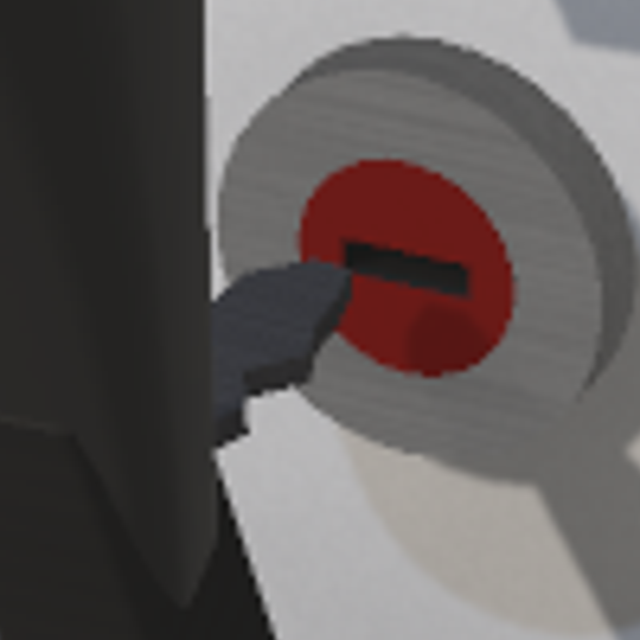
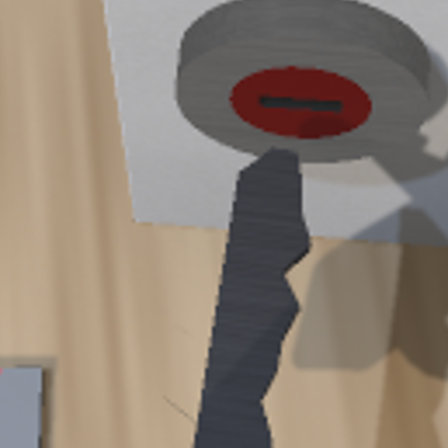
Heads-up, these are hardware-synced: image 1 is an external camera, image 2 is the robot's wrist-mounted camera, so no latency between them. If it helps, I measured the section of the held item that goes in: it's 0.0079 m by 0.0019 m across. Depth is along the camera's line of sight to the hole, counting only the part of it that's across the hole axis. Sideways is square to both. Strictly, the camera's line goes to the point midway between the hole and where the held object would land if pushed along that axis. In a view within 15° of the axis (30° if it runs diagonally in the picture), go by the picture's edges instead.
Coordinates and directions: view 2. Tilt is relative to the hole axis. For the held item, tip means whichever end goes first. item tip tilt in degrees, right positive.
3
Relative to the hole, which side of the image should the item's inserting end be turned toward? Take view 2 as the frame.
Left
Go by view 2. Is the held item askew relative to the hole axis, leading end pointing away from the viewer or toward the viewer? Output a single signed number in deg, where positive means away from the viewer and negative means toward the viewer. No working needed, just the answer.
-2
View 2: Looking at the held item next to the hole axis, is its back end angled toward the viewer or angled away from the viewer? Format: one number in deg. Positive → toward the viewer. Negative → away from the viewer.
-2
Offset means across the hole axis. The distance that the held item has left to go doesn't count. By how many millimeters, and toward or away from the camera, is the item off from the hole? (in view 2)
2.5 mm toward the camera.
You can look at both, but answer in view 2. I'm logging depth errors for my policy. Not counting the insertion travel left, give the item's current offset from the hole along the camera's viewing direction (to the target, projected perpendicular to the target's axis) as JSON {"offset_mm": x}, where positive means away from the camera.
{"offset_mm": -2.5}
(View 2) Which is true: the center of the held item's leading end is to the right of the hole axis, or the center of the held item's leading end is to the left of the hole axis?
Left
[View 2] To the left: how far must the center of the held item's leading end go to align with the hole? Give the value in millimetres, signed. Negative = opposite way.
-1.1
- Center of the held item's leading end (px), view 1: (333,278)
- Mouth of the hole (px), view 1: (405,268)
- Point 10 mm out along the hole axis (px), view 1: (327,345)
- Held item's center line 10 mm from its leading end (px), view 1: (241,360)
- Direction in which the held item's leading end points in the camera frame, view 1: [0.52, -0.51, 0.69]
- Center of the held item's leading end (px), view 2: (284,153)
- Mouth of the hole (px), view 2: (300,103)
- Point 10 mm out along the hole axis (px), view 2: (292,194)
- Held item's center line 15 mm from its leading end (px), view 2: (261,300)
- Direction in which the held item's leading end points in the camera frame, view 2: [0.16, -0.90, 0.40]
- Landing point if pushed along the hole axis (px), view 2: (290,89)
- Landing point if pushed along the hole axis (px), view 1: (388,225)
